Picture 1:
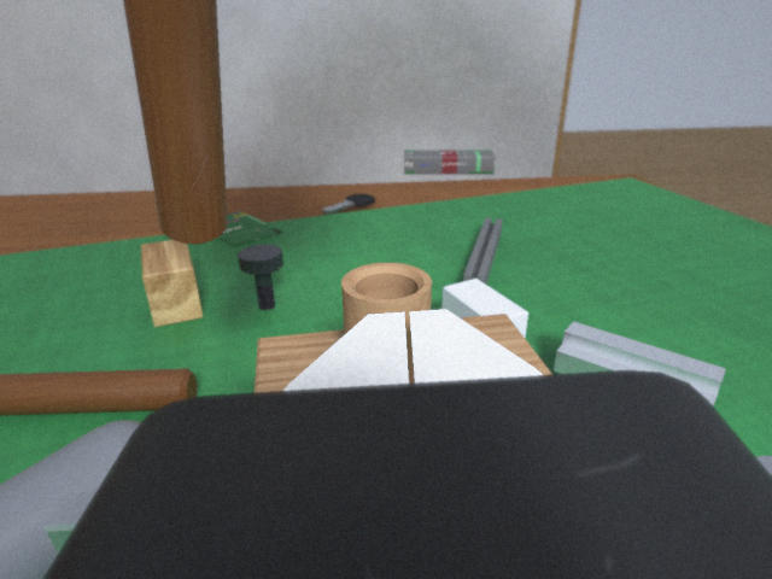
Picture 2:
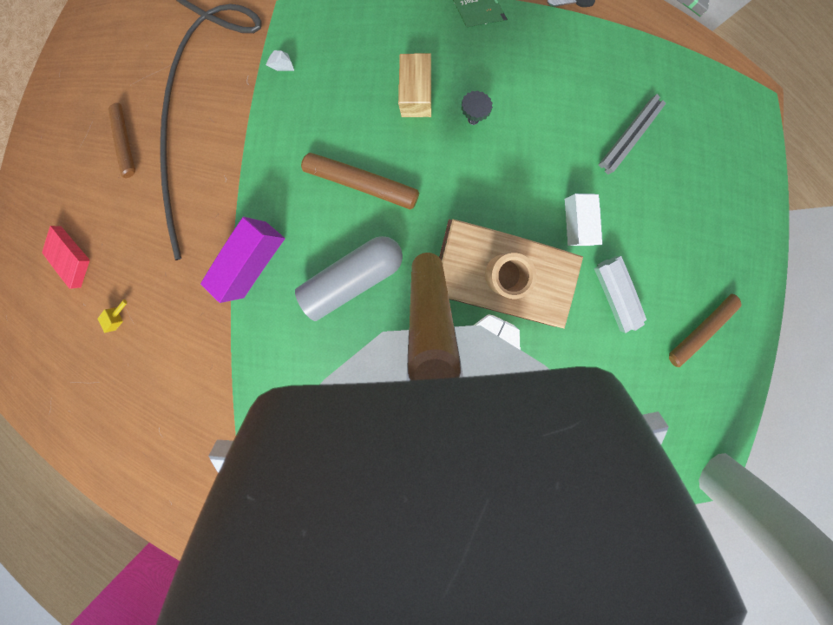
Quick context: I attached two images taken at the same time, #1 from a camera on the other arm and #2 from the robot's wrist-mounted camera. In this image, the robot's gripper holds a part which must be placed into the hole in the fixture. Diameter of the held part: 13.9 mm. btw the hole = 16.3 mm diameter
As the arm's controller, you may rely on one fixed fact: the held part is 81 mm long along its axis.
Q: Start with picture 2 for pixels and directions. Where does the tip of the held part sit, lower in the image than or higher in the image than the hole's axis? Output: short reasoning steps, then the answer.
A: Leading end at (427, 266), hole at (514, 276)
Gap along the axis ≈ 20.1 mm
Pushed straight in, it lands at (428, 265)
Its miss has a component of 9.1 px up in the image
Scale that way ≈ 1.99 px/mm
Offset = 9.1 / 1.99 = 4.6 mm
So: higher
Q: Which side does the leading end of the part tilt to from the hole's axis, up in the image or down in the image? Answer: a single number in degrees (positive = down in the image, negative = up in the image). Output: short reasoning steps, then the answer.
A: Leading end at (427, 266)
50 mm back along its center line: (430, 318)
If it were straight, that would be at (424, 266)
The difference has a component of 53.2 px down in the image
At about 3.11 px/mm, that's 53.2 / 3.11 = 17.1 mm
Its rear end leans asin(17.1 / 50) = 20° that way, so its leading end points up in the image
So: -20
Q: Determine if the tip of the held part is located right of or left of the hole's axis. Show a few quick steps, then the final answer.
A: Leading end at (427, 266), hole at (514, 276)
Gap along the axis ≈ 20.1 mm
Pushed straight in, it lands at (428, 265)
Its miss has a component of 86.8 px left
Scale that way ≈ 1.98 px/mm
Offset = 86.8 / 1.98 = 43.8 mm
So: left
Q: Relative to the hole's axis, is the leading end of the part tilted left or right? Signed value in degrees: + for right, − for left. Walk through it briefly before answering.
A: Leading end at (427, 266)
50 mm back along its center line: (430, 318)
If it were straight, that would be at (424, 266)
The difference has a component of 6.8 px right
At about 3.11 px/mm, that's 6.8 / 3.11 = 2.2 mm
Its rear end leans asin(2.2 / 50) = 3° that way, so its leading end points left
So: -3
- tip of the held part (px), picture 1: (194, 228)
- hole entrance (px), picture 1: (386, 281)
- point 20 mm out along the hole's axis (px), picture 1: (385, 207)
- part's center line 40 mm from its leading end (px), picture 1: (175, 42)
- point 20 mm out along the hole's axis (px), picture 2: (523, 277)
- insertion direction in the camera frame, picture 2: [0.05, -0.12, 0.99]
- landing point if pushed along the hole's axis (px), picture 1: (209, 308)
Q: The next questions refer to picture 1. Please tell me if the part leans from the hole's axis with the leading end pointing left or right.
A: left
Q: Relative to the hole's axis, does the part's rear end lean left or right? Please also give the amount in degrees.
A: right, 7°
